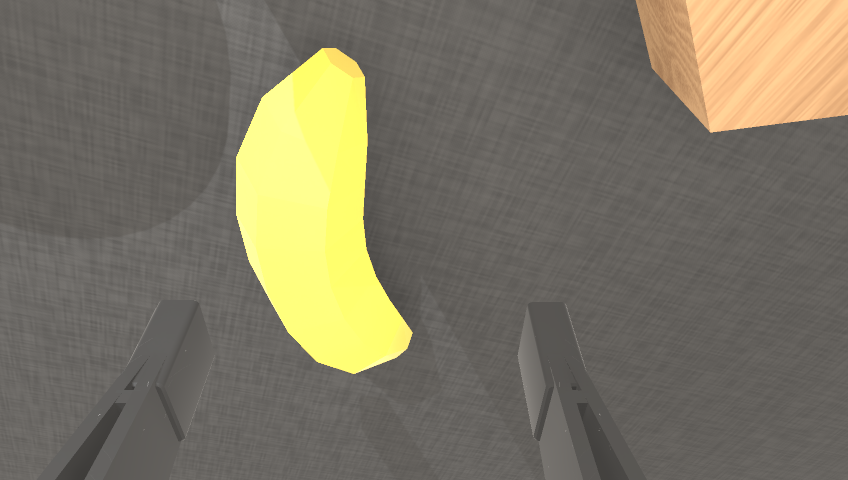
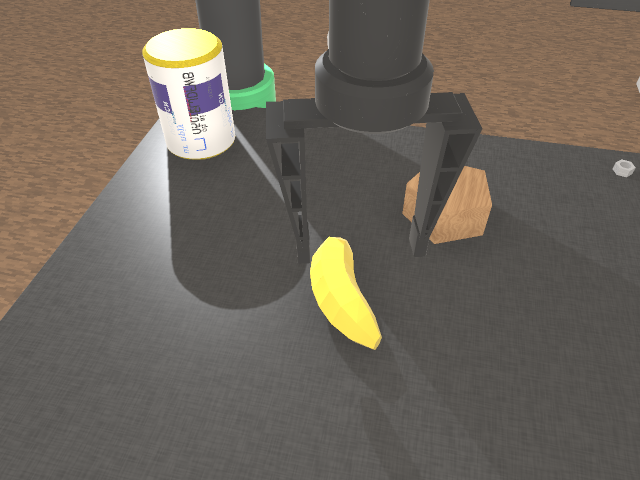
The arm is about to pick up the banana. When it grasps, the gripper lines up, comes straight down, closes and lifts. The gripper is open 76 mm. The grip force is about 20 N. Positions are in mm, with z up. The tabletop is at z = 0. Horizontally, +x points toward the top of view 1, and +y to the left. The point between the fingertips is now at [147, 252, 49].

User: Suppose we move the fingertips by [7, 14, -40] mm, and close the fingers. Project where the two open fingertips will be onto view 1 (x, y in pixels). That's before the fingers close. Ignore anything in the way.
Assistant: [194, 208] and [457, 211]

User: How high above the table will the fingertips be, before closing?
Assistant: 9 mm

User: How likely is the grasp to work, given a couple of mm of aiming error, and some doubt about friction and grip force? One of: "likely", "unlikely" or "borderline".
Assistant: likely
